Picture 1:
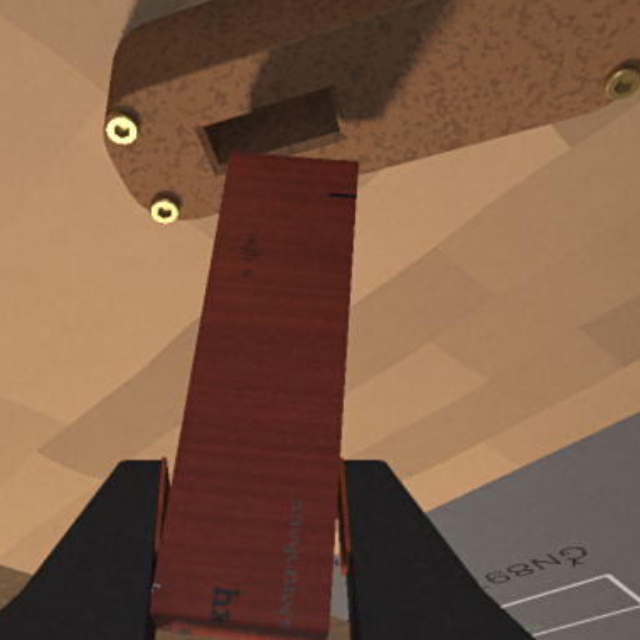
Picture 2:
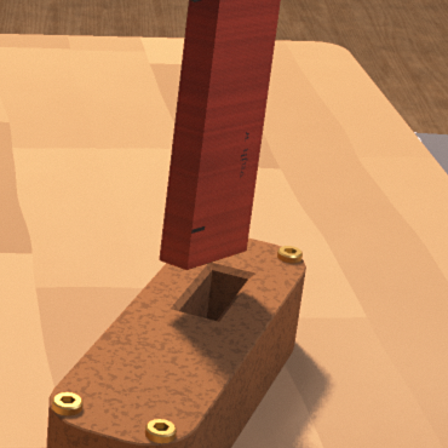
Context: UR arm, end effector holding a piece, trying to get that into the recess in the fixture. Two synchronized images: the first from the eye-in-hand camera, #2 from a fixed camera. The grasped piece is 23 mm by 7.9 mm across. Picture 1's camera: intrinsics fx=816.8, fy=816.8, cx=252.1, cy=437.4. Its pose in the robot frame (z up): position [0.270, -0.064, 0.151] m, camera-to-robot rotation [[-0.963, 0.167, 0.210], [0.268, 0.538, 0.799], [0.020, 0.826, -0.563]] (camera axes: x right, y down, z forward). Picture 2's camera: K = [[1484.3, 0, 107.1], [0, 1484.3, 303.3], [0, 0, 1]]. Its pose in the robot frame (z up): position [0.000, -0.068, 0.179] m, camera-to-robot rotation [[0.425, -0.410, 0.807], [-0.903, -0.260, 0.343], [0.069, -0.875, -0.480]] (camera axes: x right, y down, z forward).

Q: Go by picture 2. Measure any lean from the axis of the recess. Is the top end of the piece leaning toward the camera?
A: No

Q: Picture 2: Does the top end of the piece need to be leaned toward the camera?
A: Yes

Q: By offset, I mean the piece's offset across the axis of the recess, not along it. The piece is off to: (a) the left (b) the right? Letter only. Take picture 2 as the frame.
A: a

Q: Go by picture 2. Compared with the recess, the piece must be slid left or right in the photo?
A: Right

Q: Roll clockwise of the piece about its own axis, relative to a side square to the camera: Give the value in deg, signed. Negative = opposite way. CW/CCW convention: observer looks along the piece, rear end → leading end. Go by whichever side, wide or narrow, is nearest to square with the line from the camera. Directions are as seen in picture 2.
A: 34

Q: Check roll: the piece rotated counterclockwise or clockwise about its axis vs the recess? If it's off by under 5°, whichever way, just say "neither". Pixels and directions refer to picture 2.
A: Clockwise

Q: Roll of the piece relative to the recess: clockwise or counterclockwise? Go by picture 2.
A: Clockwise

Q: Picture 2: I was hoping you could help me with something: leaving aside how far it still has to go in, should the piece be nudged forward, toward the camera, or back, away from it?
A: back

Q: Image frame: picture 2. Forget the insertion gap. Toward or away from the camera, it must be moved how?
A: Away from the camera

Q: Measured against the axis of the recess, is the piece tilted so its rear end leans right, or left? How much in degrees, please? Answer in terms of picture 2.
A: 1° right

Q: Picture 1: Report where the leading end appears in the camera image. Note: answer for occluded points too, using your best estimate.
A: [293, 172]

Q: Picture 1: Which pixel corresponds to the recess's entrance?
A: [272, 133]

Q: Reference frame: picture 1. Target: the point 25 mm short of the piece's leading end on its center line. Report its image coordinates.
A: [280, 277]

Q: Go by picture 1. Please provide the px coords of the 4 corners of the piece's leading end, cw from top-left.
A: [230, 150], [359, 160], [354, 193], [231, 184]

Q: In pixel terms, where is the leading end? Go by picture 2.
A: [203, 256]

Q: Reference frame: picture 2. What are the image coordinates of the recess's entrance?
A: [214, 290]

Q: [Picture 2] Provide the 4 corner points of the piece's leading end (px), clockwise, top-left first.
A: [158, 261], [219, 242], [246, 251], [186, 271]

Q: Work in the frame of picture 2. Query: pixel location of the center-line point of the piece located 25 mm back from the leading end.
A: [216, 149]

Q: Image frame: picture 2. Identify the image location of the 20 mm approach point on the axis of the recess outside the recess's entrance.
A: [223, 212]

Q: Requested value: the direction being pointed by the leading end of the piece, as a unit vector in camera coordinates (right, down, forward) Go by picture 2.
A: [-0.10, 0.93, 0.35]

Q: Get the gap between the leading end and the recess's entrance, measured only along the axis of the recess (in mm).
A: 9.5

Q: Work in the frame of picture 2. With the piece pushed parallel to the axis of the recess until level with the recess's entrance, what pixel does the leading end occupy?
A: [199, 293]

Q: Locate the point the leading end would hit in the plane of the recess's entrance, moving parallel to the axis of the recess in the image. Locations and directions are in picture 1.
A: [291, 140]
